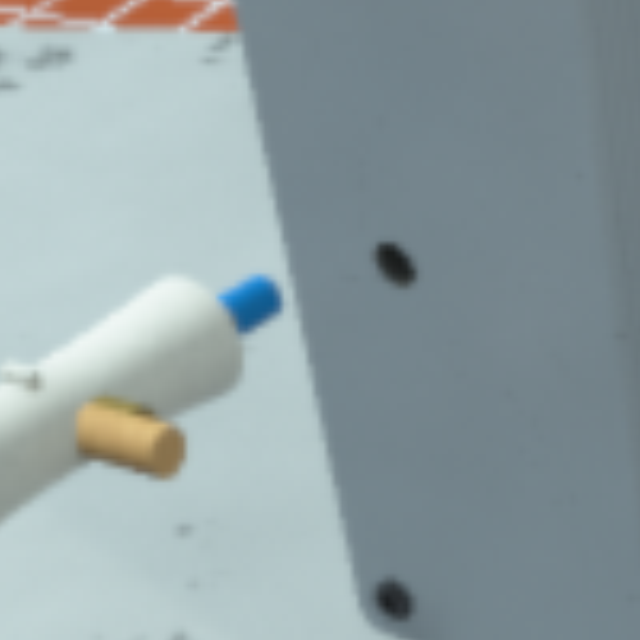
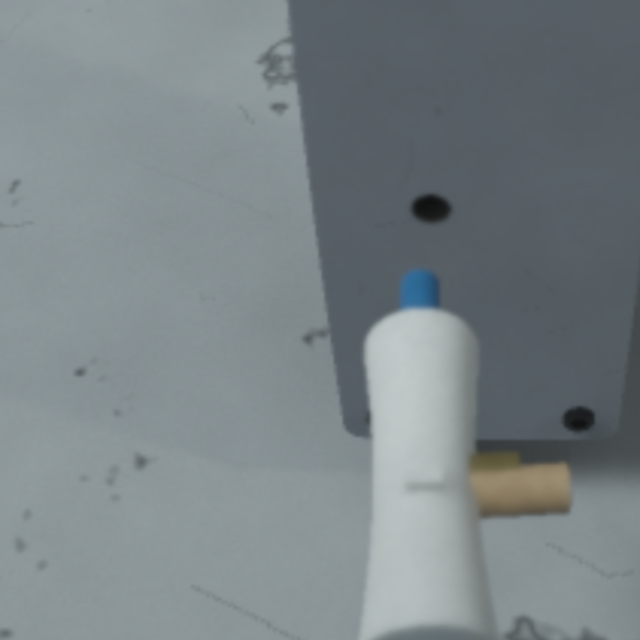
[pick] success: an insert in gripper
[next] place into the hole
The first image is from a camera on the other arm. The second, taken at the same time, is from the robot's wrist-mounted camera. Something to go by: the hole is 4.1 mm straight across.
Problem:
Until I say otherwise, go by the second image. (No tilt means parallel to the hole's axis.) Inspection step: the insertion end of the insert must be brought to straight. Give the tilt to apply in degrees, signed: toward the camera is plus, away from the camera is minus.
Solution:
7°
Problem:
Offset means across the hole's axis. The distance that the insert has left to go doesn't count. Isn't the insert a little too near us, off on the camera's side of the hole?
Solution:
Yes
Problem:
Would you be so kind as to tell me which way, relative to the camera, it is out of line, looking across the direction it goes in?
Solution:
Toward the camera
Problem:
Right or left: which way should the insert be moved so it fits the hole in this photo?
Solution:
right
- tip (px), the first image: (266, 295)
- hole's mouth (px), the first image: (395, 265)
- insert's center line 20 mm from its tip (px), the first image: (110, 386)
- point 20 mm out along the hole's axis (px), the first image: (248, 372)
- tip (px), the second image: (420, 283)
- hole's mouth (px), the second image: (431, 209)
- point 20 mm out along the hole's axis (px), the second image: (422, 348)
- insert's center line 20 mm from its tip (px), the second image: (423, 433)
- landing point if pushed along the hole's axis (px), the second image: (427, 175)
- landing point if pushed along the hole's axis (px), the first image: (383, 212)
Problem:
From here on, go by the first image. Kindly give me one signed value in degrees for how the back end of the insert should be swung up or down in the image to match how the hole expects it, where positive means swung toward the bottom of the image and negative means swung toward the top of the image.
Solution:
+3°
